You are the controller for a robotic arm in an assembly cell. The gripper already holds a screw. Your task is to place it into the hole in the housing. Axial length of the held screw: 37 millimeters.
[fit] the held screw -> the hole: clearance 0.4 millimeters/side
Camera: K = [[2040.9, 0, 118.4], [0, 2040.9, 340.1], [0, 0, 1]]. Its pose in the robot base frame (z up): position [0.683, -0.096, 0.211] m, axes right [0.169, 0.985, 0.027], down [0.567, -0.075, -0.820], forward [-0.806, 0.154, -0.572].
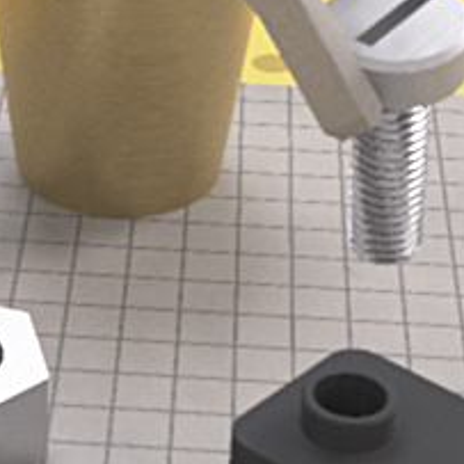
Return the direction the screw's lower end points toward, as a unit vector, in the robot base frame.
[-0.17, 0.11, -0.98]

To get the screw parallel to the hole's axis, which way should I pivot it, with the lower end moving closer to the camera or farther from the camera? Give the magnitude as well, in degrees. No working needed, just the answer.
closer, 11 degrees

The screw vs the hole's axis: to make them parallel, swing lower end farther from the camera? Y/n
no

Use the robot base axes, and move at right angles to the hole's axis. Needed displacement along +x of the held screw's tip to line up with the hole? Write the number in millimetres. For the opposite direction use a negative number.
-1.9

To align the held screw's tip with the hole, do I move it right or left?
left

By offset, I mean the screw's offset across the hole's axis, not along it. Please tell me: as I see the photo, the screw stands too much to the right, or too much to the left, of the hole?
Too much to the right

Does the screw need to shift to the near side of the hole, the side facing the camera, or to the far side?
far

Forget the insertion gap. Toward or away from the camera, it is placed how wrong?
Too much toward the camera

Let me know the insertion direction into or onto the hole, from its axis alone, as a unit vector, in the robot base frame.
[0.00, 0.00, -1.00]

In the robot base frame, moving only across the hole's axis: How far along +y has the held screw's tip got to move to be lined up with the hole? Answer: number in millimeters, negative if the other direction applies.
-1.8
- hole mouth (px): (350, 395)
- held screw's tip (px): (385, 242)
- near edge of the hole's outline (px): (347, 417)
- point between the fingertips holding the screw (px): (408, 97)
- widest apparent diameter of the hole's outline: 76 px
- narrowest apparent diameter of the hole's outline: 44 px
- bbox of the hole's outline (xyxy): [312, 373, 388, 417]
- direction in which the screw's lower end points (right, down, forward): [0.06, 0.70, 0.71]
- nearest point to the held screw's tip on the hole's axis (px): (368, 235)
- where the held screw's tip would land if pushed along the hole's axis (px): (365, 402)
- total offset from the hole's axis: 2.6 mm
